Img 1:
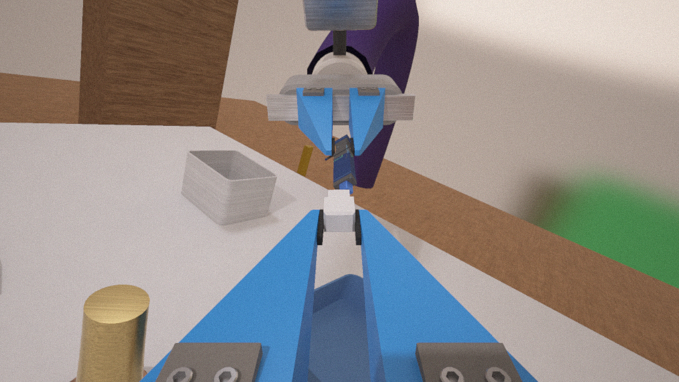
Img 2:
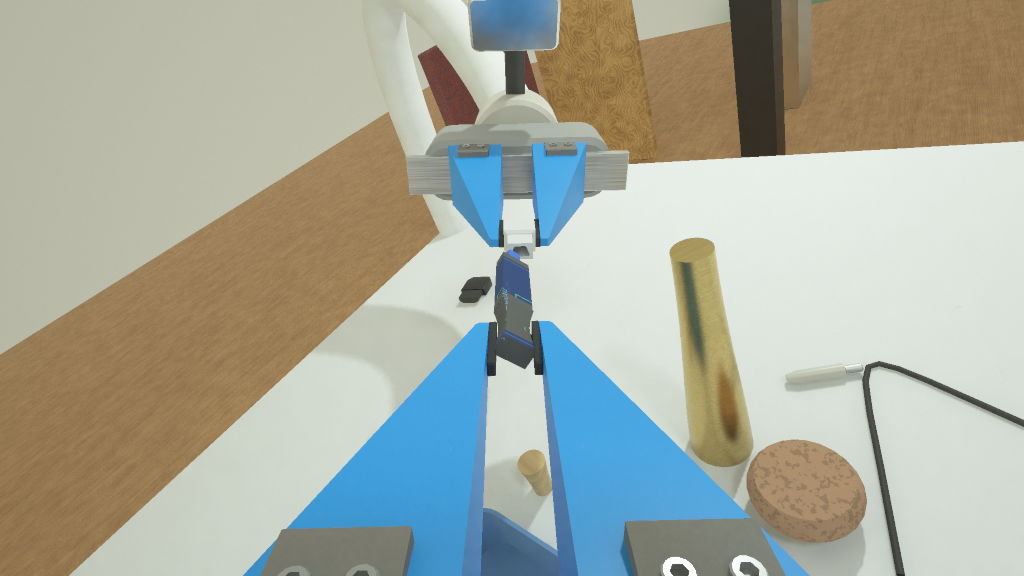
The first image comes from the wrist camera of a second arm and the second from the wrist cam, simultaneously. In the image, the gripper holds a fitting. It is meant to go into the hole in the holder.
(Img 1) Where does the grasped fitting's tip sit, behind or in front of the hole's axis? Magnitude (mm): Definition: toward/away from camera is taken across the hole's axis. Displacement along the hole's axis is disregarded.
0.3 mm behind
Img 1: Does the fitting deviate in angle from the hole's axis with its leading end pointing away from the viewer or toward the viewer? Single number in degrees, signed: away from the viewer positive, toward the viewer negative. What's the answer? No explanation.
+3
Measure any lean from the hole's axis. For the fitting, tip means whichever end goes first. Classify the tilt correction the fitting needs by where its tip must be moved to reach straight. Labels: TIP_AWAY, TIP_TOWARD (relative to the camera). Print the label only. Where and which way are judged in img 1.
TIP_TOWARD
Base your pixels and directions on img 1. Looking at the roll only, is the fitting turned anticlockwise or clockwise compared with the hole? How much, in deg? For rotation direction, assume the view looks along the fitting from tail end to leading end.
32 degrees clockwise
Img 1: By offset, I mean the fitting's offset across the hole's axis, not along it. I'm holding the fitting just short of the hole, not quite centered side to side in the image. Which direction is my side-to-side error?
Rightward.
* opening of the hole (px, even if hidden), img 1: [338, 196]
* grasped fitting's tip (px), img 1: [345, 193]
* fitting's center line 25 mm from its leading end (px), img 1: [344, 170]
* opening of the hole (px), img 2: [520, 251]
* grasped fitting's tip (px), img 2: [512, 255]
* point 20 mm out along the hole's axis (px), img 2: [521, 274]
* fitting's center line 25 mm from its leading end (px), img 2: [512, 283]
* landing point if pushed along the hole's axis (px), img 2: [512, 252]
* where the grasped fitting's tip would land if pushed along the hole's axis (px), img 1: [345, 196]
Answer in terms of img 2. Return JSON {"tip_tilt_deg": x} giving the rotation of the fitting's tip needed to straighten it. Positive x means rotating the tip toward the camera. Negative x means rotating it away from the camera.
{"tip_tilt_deg": 3}
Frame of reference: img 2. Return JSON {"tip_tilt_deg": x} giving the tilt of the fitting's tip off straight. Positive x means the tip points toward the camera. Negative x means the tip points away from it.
{"tip_tilt_deg": -3}
